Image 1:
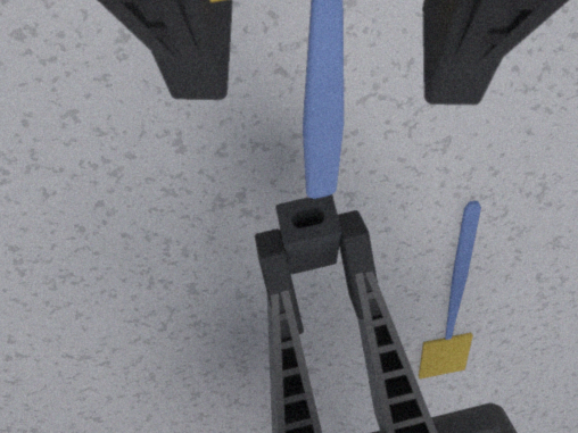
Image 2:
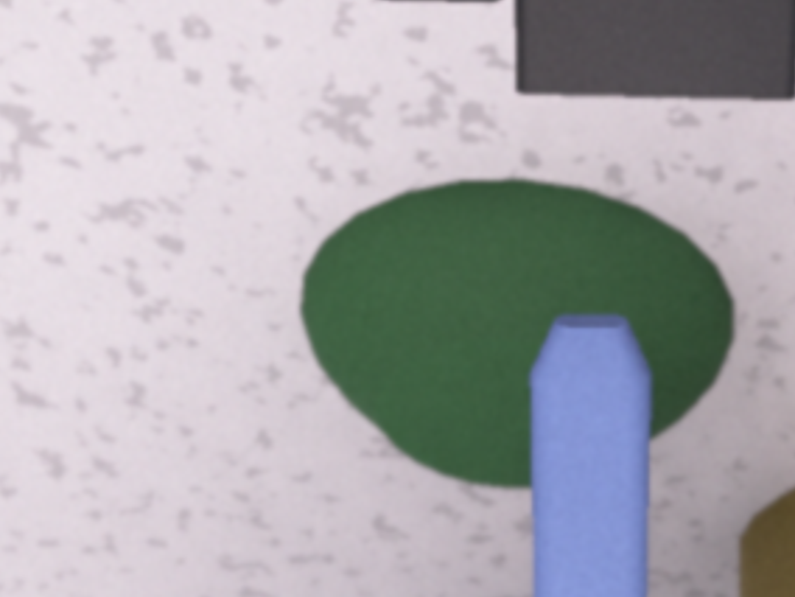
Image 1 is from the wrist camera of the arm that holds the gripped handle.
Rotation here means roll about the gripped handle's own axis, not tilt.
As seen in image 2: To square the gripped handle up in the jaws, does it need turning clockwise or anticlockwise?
Anticlockwise

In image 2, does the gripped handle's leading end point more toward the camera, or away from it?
Toward
